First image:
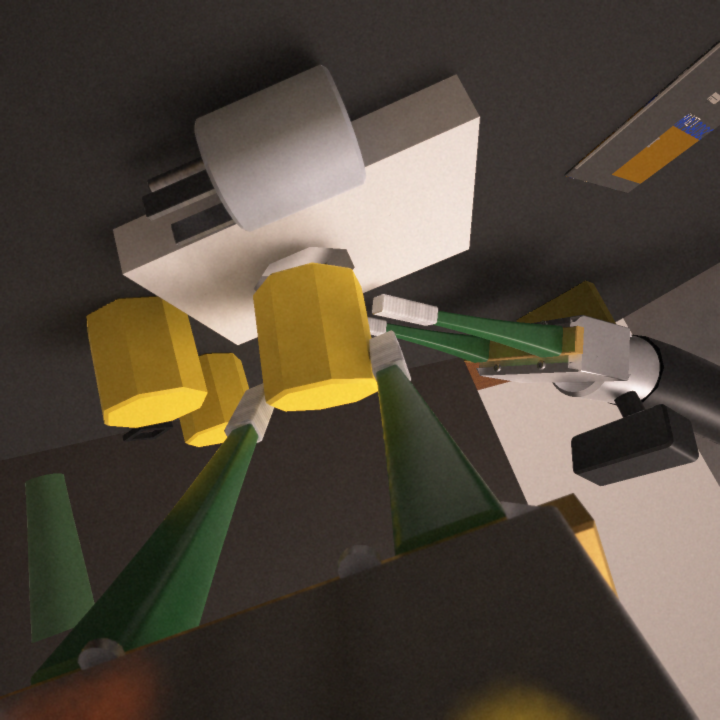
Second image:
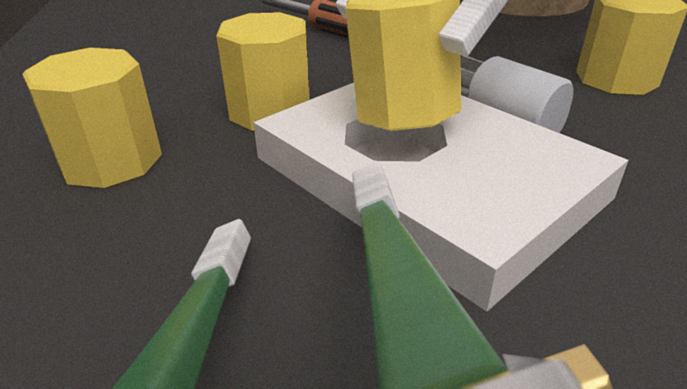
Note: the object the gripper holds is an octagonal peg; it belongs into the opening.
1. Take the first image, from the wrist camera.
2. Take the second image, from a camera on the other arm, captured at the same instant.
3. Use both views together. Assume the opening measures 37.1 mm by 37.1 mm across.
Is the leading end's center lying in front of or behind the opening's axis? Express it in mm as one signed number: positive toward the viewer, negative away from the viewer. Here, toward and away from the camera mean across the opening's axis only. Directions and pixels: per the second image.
-4
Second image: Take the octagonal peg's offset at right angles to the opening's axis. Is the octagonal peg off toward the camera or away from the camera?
away from the camera
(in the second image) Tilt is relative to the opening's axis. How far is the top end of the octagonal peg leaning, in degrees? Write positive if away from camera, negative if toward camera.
+7°
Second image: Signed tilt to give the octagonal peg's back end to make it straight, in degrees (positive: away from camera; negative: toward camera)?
-7°
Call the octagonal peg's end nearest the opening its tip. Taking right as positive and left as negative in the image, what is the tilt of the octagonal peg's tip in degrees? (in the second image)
7°
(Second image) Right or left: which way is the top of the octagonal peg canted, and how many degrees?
Left, 7 degrees
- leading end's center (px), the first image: (308, 288)
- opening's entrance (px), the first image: (305, 277)
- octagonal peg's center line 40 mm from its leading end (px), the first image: (324, 394)
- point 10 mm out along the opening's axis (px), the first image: (313, 300)
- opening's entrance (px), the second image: (395, 134)
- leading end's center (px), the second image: (407, 111)
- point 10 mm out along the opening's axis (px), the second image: (396, 110)
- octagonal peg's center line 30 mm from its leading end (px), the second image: (402, 28)
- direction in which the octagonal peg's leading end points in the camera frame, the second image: [0.12, 0.87, 0.48]
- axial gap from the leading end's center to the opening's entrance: 8 mm
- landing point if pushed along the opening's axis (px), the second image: (406, 129)
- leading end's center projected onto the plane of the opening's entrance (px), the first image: (301, 270)
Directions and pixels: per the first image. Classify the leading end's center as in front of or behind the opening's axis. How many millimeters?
in front, 6 mm
